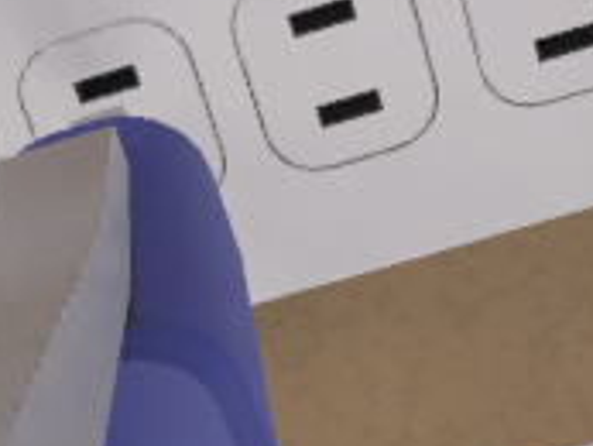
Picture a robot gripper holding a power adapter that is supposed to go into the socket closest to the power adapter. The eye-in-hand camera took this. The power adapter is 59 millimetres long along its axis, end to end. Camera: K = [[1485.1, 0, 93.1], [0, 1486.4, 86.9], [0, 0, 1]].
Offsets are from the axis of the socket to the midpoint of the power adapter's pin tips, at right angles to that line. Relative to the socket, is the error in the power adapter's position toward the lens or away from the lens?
Toward the lens
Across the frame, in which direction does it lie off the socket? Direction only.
left
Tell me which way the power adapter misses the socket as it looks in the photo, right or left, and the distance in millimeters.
Left, 1 millimeter
